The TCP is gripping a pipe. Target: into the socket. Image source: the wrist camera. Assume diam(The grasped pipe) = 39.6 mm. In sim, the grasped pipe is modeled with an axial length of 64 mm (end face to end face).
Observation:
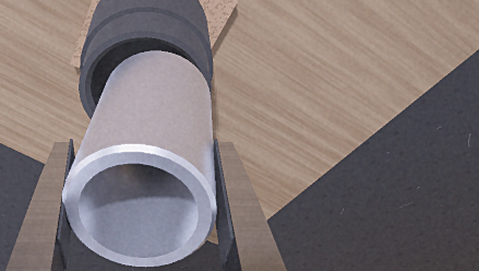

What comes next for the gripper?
Tilt the pipe's rear end 4° right and 8° away from the camera, pivoting on its leading end. Move the pipe 4.8 mm left and 3.4 mm away from the camera. Then push it straight in.

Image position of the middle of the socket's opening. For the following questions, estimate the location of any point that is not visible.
[144, 93]

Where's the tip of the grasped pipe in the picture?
[156, 102]

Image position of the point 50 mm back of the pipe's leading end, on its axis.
[143, 180]

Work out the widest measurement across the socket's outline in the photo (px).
109 px

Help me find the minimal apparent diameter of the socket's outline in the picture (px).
93 px

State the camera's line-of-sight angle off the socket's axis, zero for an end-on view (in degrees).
32°

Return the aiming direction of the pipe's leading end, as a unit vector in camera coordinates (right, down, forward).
[0.12, -0.53, 0.84]

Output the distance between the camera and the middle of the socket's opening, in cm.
18.4 cm

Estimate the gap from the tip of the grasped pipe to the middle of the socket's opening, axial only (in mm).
11.4 mm

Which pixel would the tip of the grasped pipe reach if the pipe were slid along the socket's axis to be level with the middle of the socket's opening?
[157, 86]

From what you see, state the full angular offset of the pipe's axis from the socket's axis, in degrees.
8°
